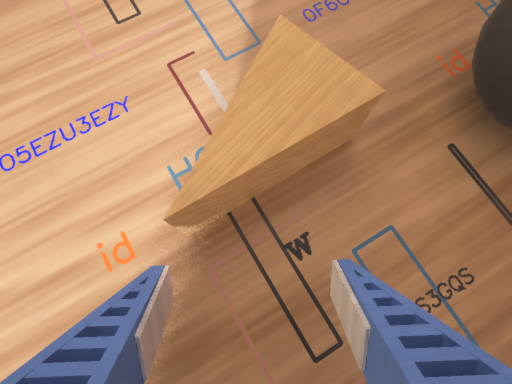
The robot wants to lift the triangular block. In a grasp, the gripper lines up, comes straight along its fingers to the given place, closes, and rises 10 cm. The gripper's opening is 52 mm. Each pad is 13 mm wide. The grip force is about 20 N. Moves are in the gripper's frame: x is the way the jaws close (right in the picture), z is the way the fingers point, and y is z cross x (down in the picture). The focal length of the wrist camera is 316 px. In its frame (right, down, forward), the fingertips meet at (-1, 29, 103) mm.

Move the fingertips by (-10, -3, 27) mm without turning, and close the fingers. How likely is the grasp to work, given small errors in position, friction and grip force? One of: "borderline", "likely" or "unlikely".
likely
